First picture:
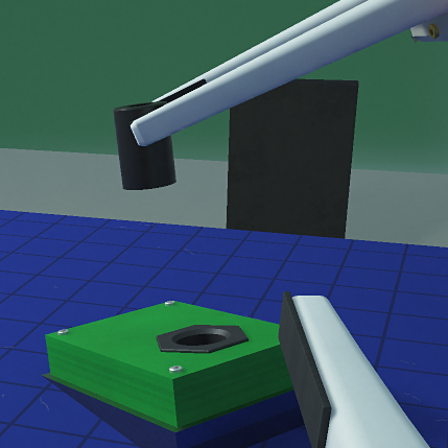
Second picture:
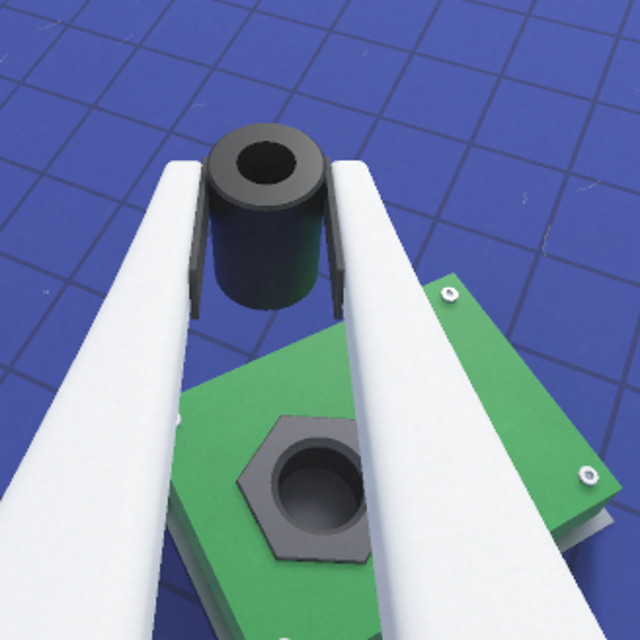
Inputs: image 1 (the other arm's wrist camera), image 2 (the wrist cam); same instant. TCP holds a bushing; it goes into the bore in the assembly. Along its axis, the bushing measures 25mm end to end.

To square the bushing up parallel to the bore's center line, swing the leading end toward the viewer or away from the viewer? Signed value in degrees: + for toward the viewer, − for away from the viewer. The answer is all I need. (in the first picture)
3

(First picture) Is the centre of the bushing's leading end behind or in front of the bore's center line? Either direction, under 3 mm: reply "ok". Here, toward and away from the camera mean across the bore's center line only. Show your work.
The first picture: leading end at [149, 184], bore at [200, 336]
The second picture: leading end at [266, 267], bore at [321, 484]
Let g be the gap along the axis, d the offset away from the first picture's camera, and s the offset to the right in the first picture
s ≈ -12.7 mm
In the first picture it looks 51.4 mm out along the axis: 0.96 g + 0.28 d + 0.01 s = 51.4
In the second picture it looks -17.6 mm across the axis (right is positive): 0.99 d + 0.13 s = -17.6
Solving: g = 58.4 mm, d = -16.1 mm
Answer: in front

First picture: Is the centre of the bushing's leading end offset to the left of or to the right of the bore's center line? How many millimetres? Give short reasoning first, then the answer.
Leading end at [149, 184], bore at [200, 336]
Gap along the axis ≈ 58.1 mm
Pushed straight in, it lands at [166, 352]
Its miss has a component of 35.6 px to the left
Scale that way ≈ 2.81 px/mm
Offset = 35.6 / 2.81 = 12.7 mm
Answer: 12.7 mm left
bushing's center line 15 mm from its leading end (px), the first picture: [144, 138]
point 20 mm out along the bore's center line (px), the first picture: [196, 283]
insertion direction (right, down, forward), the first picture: [0.11, 0.95, 0.30]
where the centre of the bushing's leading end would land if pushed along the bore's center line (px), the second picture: [255, 419]
